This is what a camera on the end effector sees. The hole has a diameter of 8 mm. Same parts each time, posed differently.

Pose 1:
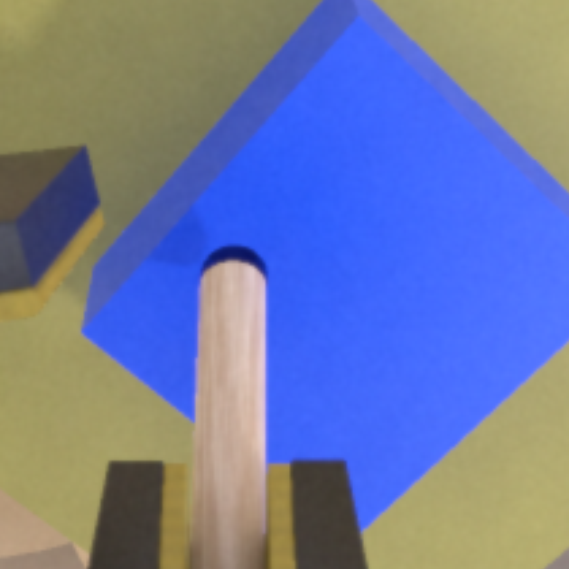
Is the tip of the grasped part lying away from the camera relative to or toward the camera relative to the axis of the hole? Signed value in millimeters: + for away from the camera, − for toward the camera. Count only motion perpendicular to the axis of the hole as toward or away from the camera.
-2
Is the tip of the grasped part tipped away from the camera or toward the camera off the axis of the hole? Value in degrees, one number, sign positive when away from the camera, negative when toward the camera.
-22
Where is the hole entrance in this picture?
[233, 278]
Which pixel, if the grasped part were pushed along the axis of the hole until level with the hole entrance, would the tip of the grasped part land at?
[232, 264]
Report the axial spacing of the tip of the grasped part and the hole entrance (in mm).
7 mm

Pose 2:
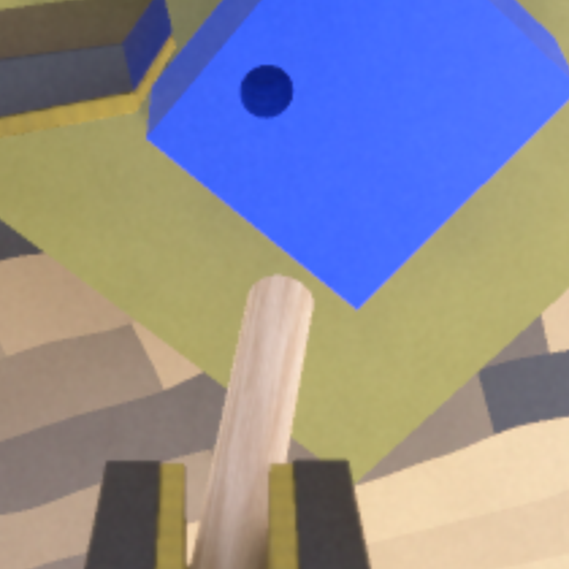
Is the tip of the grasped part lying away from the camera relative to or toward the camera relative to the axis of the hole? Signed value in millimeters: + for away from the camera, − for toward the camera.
-2
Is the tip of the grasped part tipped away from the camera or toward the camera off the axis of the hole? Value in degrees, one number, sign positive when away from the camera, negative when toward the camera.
-13
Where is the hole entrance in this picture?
[266, 91]
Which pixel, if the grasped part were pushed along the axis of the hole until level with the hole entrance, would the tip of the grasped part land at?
[267, 80]
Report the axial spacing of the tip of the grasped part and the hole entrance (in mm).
70 mm

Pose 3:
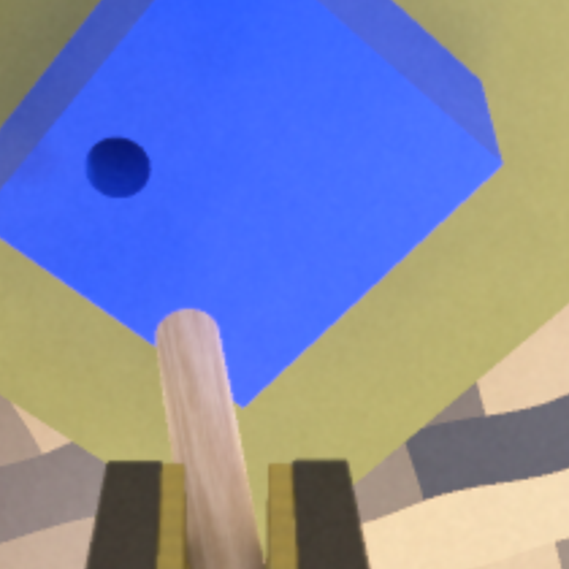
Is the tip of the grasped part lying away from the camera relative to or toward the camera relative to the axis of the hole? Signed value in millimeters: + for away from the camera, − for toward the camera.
9
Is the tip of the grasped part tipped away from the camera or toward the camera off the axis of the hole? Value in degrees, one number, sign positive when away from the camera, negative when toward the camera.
1
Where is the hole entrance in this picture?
[117, 168]
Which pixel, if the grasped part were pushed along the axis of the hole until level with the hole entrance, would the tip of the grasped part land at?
[190, 240]
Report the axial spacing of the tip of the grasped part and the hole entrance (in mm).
21 mm

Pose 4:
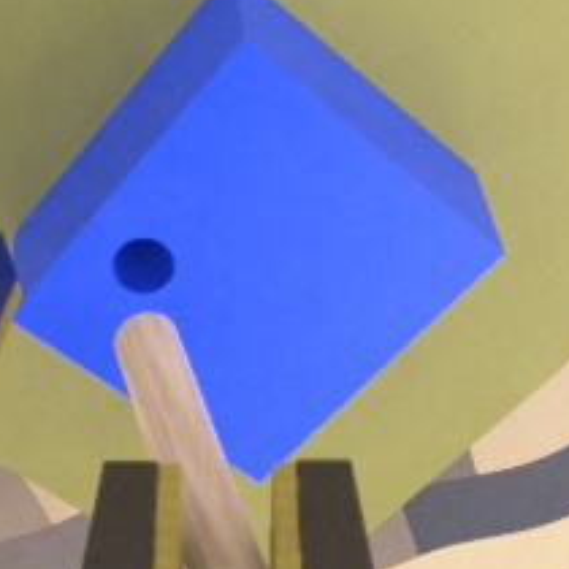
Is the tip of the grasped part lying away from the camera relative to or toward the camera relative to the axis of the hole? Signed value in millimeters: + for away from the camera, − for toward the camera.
-4
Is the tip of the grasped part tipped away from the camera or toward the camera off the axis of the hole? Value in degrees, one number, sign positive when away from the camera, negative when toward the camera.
-1
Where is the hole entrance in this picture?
[143, 266]
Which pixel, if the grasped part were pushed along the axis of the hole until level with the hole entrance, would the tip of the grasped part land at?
[142, 240]
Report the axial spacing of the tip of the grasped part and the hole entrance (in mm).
23 mm

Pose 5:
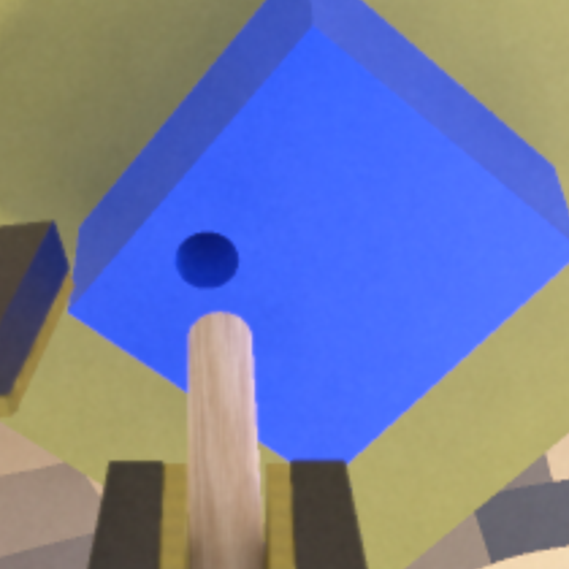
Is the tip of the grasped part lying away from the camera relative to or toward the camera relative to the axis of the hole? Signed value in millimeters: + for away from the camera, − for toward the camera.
0
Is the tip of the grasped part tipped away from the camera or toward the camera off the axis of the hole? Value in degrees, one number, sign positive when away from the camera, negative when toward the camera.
0
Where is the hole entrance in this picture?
[207, 260]
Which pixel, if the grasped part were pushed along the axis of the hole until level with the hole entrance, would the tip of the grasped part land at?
[220, 258]
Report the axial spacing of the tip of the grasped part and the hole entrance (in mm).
18 mm

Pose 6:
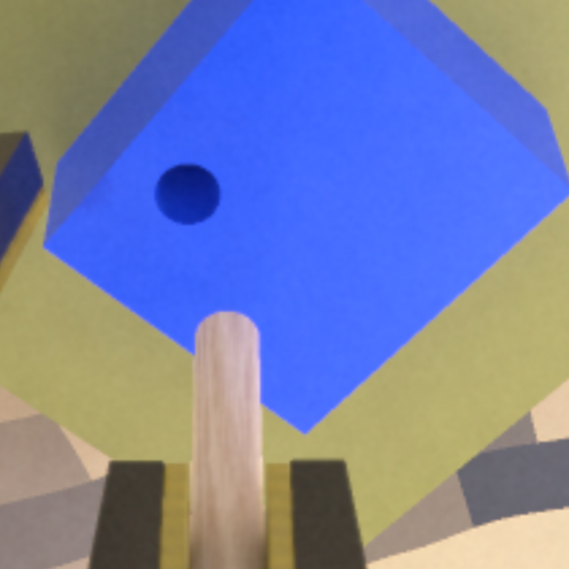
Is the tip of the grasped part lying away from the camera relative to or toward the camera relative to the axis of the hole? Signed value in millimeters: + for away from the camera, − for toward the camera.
8
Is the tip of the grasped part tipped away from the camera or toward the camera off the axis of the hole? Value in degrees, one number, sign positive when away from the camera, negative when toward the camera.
0
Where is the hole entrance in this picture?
[187, 194]
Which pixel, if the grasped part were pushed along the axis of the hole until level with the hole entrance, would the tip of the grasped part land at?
[226, 256]
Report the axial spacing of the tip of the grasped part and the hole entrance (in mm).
18 mm

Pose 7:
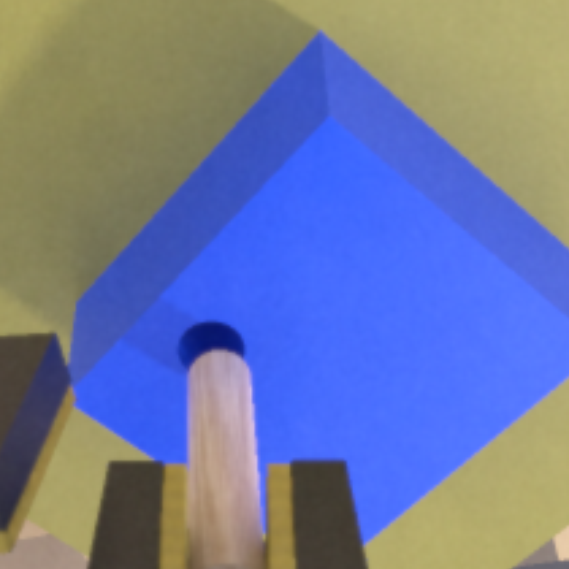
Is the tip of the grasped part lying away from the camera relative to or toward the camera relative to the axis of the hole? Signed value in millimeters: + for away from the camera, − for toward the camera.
2
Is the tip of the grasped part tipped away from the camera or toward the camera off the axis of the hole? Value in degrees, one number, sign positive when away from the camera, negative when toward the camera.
8
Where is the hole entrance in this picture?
[211, 350]
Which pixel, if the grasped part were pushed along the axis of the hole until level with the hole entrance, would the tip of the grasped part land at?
[219, 363]
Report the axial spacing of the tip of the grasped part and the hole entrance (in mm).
3 mm

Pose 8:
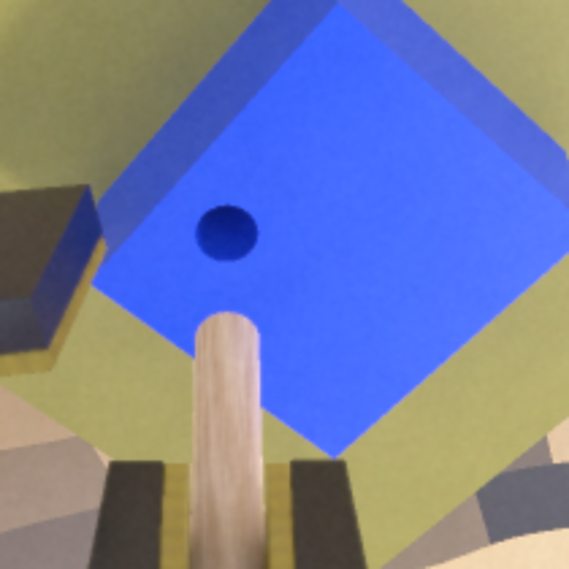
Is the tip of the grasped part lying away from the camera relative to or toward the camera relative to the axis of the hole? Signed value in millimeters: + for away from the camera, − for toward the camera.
0
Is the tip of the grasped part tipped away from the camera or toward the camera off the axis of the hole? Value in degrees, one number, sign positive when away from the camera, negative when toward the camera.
0
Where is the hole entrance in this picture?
[226, 233]
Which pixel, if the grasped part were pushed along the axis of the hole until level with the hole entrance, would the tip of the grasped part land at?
[226, 233]
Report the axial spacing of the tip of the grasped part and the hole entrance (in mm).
24 mm
